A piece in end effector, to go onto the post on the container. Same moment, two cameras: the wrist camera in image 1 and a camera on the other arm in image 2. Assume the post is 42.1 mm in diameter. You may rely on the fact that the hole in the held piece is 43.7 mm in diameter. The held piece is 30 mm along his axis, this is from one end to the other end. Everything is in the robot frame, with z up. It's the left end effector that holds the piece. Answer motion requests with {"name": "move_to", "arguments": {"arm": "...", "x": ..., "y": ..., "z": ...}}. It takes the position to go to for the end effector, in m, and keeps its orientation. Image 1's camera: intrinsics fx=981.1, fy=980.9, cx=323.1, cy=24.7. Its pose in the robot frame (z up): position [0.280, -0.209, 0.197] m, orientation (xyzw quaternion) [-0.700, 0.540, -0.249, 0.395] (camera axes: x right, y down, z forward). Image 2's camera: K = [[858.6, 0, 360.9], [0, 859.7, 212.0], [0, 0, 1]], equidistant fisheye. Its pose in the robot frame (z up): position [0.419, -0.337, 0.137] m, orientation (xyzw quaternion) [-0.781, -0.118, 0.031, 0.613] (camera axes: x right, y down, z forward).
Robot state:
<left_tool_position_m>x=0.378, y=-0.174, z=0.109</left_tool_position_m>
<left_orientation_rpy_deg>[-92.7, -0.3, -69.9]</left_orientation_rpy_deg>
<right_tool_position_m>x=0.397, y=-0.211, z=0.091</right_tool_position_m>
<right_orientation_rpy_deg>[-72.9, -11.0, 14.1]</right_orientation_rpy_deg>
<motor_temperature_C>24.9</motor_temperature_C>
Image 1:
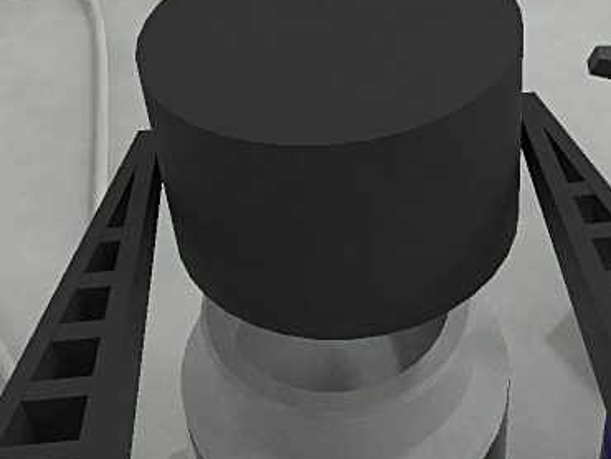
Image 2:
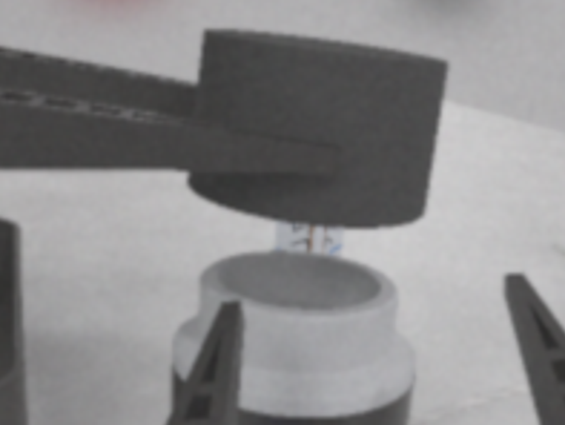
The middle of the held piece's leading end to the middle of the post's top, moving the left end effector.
{"name": "move_to", "arguments": {"arm": "left", "x": 0.377, "y": -0.171, "z": 0.090}}
